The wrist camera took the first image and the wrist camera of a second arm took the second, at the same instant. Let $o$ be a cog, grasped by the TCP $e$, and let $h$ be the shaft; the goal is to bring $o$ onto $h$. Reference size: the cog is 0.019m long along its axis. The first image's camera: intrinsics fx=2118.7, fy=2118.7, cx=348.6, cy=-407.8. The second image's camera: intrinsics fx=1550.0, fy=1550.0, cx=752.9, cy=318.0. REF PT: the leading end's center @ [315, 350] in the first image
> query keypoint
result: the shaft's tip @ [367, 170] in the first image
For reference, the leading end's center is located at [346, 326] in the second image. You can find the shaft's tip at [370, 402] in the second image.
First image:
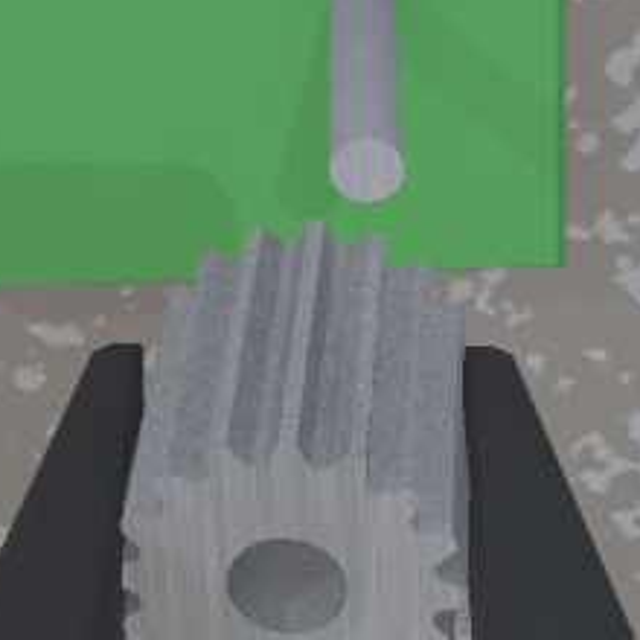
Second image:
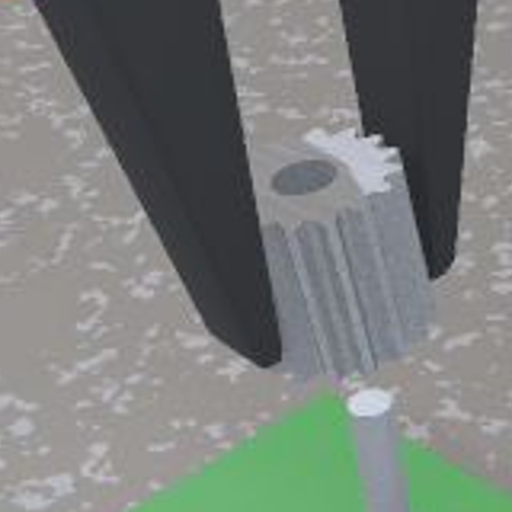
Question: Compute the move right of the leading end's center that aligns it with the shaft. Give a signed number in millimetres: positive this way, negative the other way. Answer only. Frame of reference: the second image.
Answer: 1.2
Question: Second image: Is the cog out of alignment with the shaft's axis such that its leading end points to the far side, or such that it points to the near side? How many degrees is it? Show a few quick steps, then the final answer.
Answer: If it were straight, the cog would be seen about 56° from end-on
It's seen about 55° from end-on
Its rear end leans 56 - 55 = 1° to the near side, so its leading end points to the far side
=> far side, 1 deg
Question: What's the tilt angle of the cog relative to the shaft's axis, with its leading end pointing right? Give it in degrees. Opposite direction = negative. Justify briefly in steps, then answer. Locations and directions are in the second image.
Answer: Leading end at [346, 326]
10 mm back along its center line: [325, 251]
If it were straight, that would be at [332, 249]
The difference has a component of 7.7 px left
At about 9.81 px/mm, that's 7.7 / 9.81 = 0.8 mm
Its rear end leans asin(0.8 / 10) = 5° that way, so its leading end points right
=> 5
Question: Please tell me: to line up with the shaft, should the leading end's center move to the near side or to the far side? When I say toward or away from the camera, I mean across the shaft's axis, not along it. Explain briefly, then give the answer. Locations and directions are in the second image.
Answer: The second image: leading end at [346, 326], shaft at [370, 402]
The first image: leading end at [315, 350], shaft at [367, 170]
Let g be the gap along the axis, d the offset away from the second image's camera, and s the offset to the right in the second image
s ≈ -1.2 mm
In the second image it looks 8.6 mm out along the axis: 0.8 g + 0.6 d = 8.6
In the first image it looks 10.9 mm out along the axis: 0.59 g - 0.66 d + 0.46 s = 10.9
Solving: g = 14.2 mm, d = -4.6 mm
=> far side
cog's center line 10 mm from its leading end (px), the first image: [301, 464]
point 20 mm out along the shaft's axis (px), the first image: [373, 374]
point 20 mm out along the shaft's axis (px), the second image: [345, 258]
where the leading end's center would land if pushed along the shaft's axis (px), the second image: [363, 428]
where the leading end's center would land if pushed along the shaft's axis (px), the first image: [316, 209]
